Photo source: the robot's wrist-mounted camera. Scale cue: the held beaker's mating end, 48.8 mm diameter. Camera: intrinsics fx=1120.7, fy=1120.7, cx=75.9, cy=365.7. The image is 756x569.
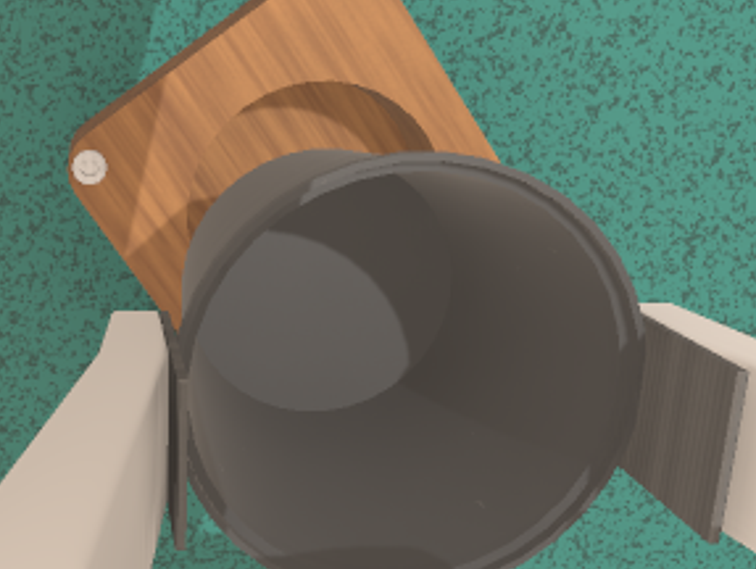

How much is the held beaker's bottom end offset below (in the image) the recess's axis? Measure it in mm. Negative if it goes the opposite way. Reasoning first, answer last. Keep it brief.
Leading end at (318, 286), recess at (316, 213)
Gap along the axis ≈ 29.3 mm
Pushed straight in, it lands at (289, 252)
Its miss has a component of 38.8 px toward the bottom of the picture
Scale that way ≈ 4.9 px/mm
Offset = 38.8 / 4.9 = 7.9 mm
Answer: +7.9

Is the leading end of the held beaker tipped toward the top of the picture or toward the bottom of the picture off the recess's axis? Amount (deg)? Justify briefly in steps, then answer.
Leading end at (318, 286)
50 mm back along its center line: (392, 373)
If it were straight, that would be at (392, 374)
The difference has a component of 0.2 px toward the top of the picture
At about 7.02 px/mm, that's 0.2 / 7.02 = 0.0 mm
Its back end leans asin(0.0 / 50) = 0° that way
Answer: 0°

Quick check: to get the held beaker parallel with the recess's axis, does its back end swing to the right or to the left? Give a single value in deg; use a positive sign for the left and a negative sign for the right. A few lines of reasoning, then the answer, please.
Leading end at (318, 286)
50 mm back along its center line: (392, 373)
If it were straight, that would be at (392, 374)
The difference has a component of 0.1 px to the left
At about 7.36 px/mm, that's 0.1 / 7.36 = 0.0 mm
Its back end leans asin(0.0 / 50) = 0° that way
Answer: 0
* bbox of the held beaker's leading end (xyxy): [181, 148, 454, 414]
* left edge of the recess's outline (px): (187, 213)
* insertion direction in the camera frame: [0.00, -0.31, 0.95]
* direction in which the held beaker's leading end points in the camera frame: [0.00, -0.31, 0.95]
